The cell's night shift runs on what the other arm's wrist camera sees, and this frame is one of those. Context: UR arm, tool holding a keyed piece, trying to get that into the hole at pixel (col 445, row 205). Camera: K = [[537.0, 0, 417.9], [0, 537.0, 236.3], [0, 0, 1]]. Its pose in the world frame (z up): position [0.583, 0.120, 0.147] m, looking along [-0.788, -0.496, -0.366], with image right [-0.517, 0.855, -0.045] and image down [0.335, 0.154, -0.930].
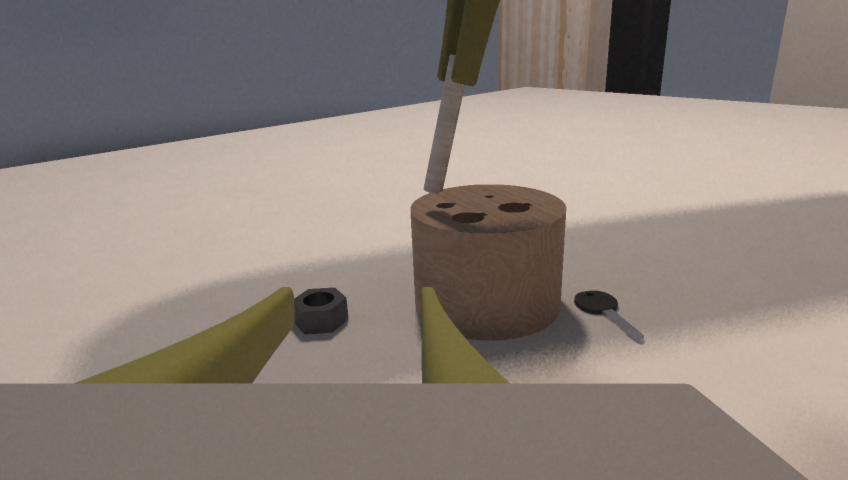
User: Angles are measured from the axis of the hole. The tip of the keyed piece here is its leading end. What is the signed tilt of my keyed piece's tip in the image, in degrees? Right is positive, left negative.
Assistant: -13°
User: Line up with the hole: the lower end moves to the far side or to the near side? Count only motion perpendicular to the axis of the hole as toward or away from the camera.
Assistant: Far side
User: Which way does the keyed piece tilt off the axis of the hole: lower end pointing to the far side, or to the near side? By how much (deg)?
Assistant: Near side, 2 degrees
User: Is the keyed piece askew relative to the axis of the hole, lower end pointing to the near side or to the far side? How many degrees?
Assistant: Near side, 2 degrees
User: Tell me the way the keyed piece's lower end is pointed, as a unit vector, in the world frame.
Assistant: [0.15, -0.18, -0.97]
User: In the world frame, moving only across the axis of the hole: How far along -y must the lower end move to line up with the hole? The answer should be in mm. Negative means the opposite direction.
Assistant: -2.6
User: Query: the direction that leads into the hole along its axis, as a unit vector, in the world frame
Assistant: [0.00, 0.00, -1.00]
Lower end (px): [431, 191]
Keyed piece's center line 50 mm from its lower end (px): [451, 92]
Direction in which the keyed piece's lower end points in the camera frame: [-0.19, 0.93, 0.33]
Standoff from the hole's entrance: 10.3 mm
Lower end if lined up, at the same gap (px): [444, 187]
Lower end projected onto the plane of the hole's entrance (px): [432, 210]
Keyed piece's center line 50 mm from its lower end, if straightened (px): [427, 91]
